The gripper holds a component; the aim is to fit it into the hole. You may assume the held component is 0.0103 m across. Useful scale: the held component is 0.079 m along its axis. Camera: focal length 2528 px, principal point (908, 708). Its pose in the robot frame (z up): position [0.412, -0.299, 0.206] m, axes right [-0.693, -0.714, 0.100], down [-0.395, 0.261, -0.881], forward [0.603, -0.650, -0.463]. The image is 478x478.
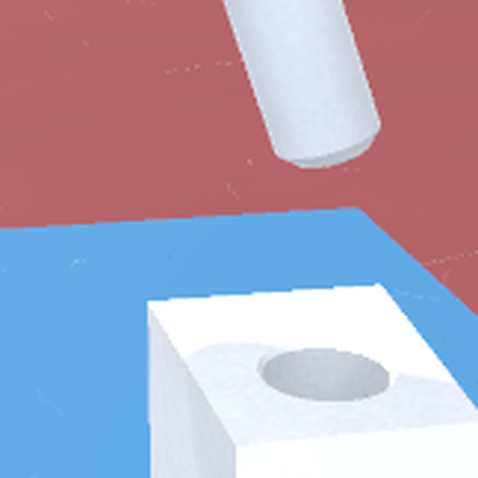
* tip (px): (333, 154)
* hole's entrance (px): (326, 370)
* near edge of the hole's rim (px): (326, 399)
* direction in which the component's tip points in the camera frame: [0.19, 0.83, 0.52]
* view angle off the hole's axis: 64°
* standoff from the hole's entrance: 25.0 mm
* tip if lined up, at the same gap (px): (333, 138)
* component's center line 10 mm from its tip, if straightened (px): (335, 52)
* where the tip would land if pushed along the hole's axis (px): (327, 388)
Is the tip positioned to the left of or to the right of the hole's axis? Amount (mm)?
0.1 mm right
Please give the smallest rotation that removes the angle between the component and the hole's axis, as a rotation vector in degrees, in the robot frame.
[13, -14, 2]
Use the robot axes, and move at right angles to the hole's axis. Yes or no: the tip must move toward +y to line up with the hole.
no
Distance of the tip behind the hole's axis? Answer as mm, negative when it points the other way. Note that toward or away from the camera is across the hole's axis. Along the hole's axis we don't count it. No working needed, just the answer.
-4.0
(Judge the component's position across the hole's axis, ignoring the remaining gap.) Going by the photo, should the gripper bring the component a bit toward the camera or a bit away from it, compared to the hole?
A bit away from the camera, 4.0 mm.
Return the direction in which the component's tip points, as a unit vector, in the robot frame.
[-0.15, -0.26, -0.95]
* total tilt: 20°
